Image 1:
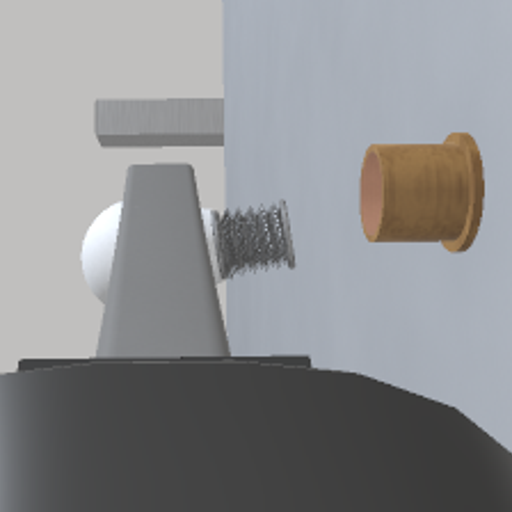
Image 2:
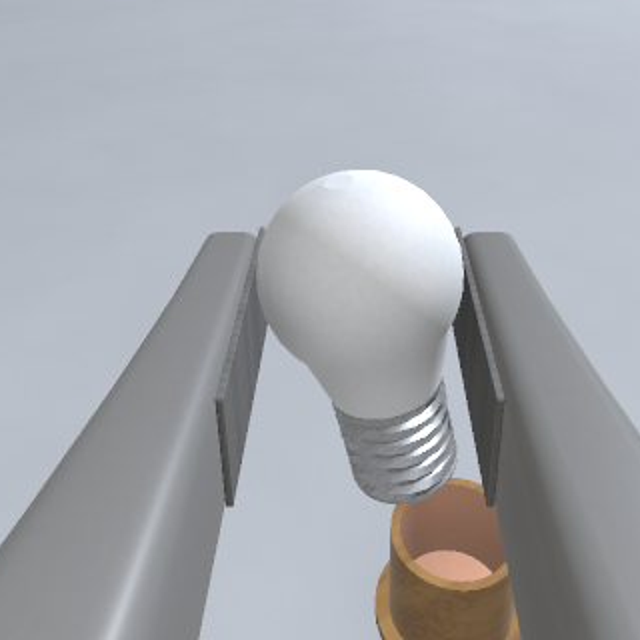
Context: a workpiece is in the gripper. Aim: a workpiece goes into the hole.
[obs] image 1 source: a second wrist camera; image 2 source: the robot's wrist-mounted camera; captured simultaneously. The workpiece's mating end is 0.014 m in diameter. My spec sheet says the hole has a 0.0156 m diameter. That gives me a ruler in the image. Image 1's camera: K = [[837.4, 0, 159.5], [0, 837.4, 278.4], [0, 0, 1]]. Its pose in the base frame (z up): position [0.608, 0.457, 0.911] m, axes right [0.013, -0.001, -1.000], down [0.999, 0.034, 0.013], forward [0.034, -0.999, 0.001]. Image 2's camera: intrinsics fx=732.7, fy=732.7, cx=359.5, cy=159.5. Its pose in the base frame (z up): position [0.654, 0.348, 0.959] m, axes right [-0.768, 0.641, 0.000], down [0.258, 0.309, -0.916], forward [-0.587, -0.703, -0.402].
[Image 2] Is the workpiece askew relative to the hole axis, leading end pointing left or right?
Right
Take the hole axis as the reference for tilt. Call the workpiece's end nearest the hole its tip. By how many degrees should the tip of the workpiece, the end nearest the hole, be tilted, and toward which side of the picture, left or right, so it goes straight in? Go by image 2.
11° to the left
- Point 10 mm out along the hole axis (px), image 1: (317, 194)
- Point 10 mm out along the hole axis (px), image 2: (459, 475)
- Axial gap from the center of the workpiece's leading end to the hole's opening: 14.6 mm
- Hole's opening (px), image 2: (455, 529)
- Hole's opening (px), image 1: (371, 193)
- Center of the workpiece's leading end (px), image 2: (405, 462)
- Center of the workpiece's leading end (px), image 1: (290, 233)
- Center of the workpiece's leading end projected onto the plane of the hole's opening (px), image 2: (402, 543)
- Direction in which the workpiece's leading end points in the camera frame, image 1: [0.98, -0.16, -0.14]
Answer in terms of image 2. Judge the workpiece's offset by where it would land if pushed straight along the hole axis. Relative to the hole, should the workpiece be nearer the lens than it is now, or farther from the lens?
Farther
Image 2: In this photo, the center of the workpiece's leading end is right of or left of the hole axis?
Left
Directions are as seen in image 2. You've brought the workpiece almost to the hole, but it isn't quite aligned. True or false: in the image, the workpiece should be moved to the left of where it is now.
False
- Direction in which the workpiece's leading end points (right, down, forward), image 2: [0.20, 0.90, 0.39]
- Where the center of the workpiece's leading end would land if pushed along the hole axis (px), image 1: (367, 232)
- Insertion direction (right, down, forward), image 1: [1.00, -0.01, 0.00]
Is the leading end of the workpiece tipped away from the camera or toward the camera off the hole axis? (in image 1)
Toward
